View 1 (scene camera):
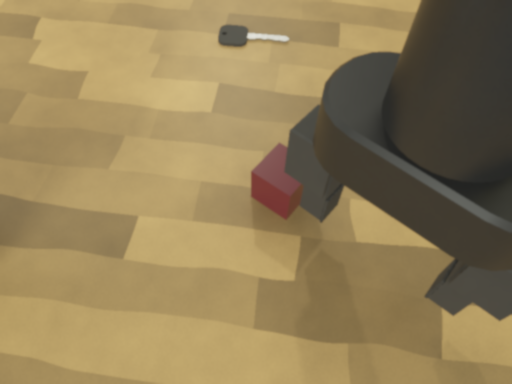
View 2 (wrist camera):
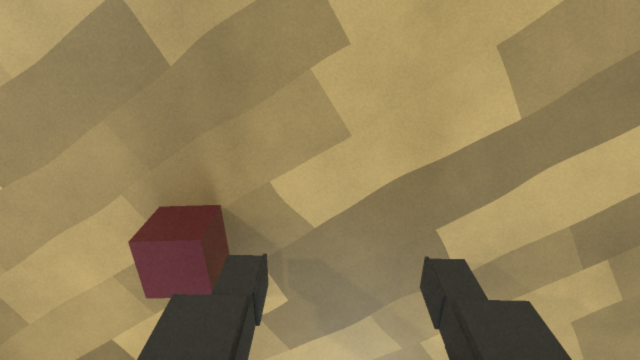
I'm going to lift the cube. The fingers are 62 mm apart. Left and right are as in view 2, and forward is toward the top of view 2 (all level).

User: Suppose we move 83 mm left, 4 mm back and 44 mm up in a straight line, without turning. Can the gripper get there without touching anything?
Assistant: No
